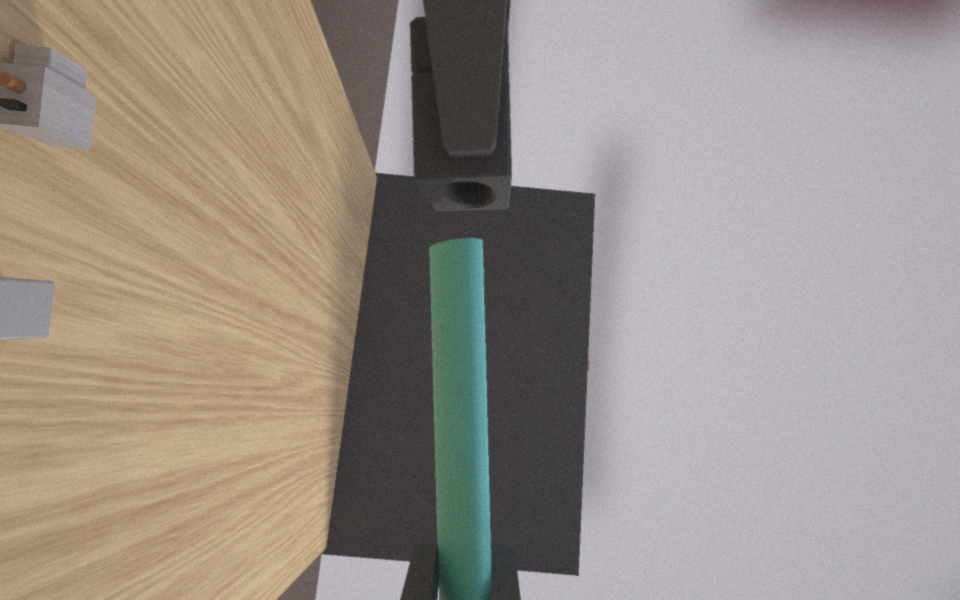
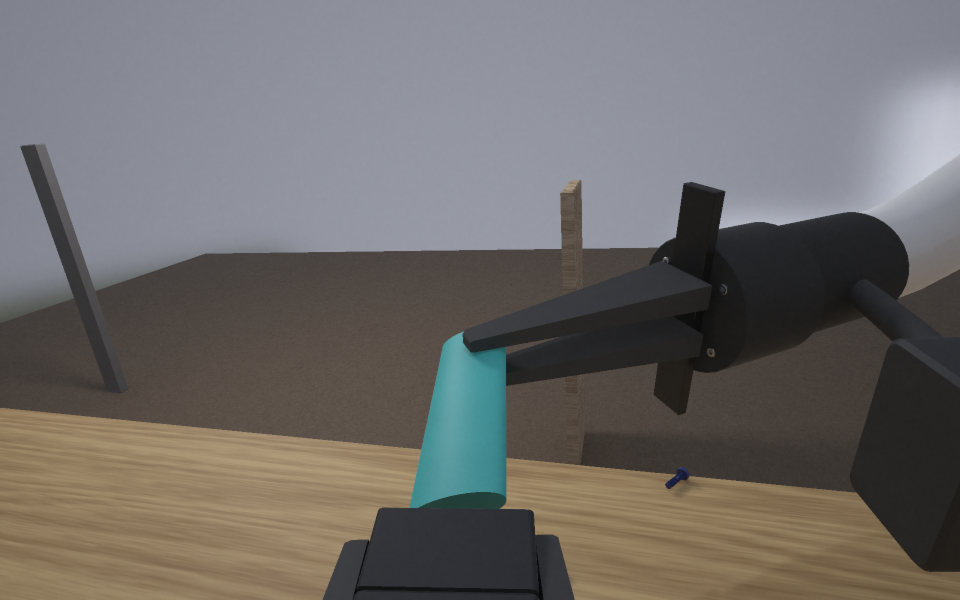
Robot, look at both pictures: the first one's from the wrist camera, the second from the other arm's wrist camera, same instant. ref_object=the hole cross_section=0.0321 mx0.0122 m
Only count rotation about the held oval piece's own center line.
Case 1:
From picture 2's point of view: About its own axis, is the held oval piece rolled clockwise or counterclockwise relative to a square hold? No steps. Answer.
counterclockwise
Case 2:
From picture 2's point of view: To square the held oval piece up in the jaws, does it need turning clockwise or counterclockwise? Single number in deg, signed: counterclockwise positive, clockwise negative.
-18.6
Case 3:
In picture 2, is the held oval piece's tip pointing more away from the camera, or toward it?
toward
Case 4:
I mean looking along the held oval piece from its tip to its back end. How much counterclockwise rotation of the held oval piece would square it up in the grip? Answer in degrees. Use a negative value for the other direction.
-18.6
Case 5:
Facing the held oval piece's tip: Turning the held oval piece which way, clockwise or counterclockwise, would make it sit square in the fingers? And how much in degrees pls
18.6° clockwise
